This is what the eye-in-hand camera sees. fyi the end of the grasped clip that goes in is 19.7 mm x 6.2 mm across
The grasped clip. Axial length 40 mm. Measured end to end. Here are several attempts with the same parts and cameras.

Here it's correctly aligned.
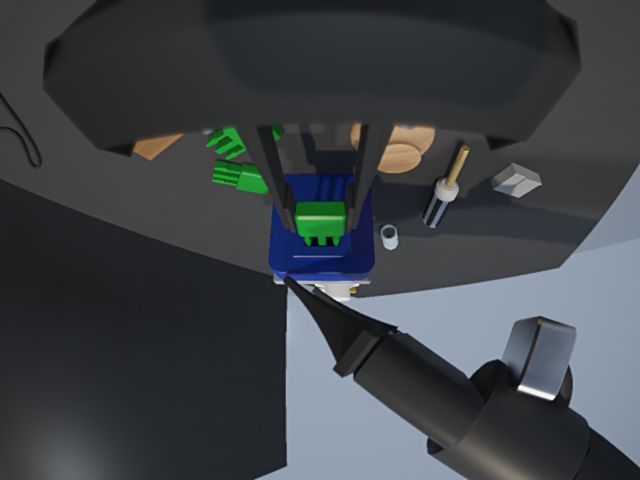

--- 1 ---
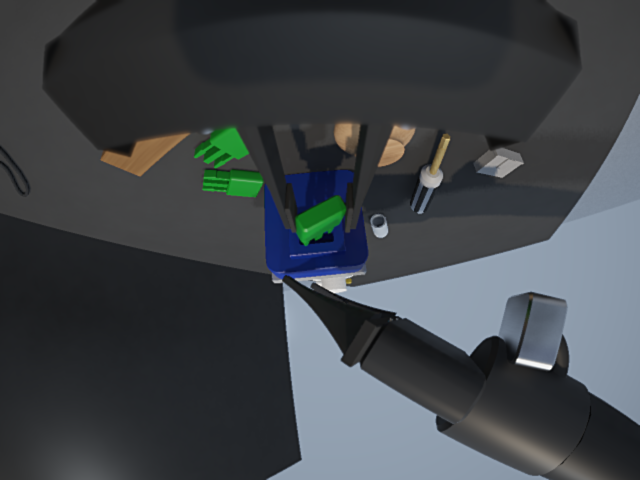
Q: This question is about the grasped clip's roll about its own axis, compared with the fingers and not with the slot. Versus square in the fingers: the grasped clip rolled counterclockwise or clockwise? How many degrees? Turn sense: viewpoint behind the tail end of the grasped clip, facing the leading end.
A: 31 degrees counterclockwise

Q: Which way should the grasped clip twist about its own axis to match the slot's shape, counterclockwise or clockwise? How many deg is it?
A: 25 degrees clockwise
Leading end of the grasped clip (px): (315, 234)

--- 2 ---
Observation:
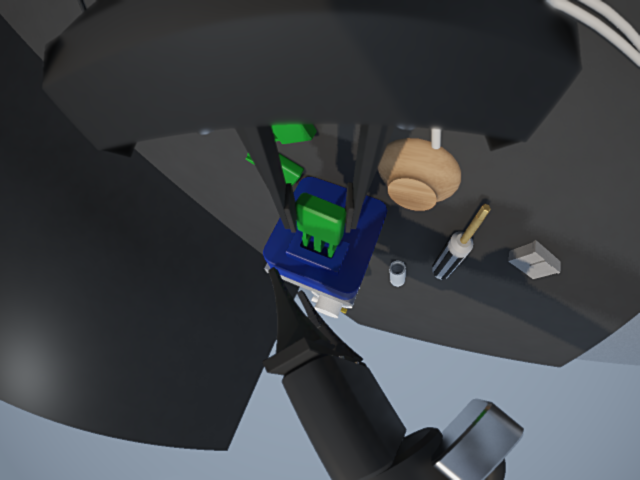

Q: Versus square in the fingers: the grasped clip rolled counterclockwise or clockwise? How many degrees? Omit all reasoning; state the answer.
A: 25 degrees clockwise

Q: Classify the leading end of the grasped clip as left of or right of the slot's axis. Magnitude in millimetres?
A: 1 mm right

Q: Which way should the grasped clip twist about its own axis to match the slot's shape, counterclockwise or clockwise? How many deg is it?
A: 3 degrees counterclockwise
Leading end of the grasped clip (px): (319, 246)

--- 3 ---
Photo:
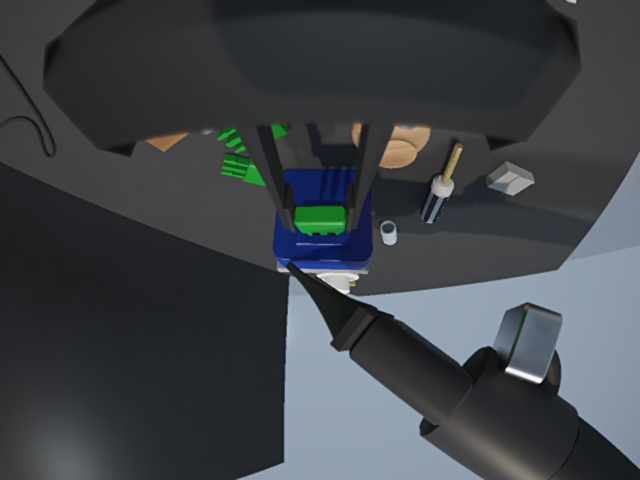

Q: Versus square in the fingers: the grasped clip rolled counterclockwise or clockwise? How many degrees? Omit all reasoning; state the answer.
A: 0 degrees

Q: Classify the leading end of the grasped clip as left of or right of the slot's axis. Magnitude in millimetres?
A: 0 mm

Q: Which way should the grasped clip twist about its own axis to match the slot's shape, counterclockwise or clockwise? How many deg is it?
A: 1 degree clockwise
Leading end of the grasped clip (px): (324, 229)

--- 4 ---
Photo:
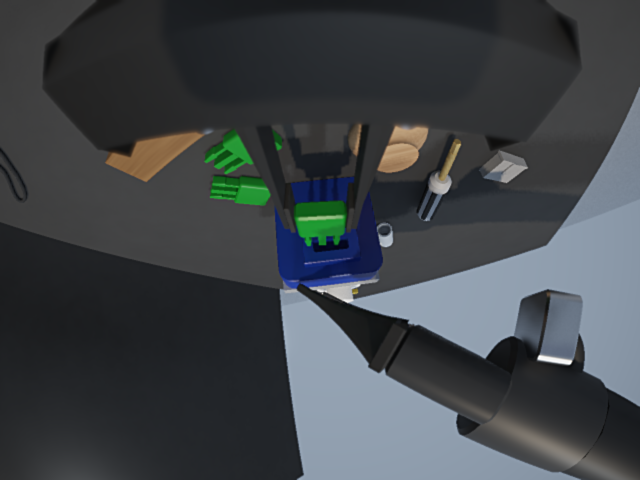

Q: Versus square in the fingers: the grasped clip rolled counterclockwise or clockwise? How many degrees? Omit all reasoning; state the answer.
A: 3 degrees counterclockwise

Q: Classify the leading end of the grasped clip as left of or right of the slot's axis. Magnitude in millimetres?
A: 5 mm left

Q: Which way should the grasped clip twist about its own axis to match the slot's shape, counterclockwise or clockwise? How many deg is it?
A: 4 degrees counterclockwise
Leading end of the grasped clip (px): (322, 240)
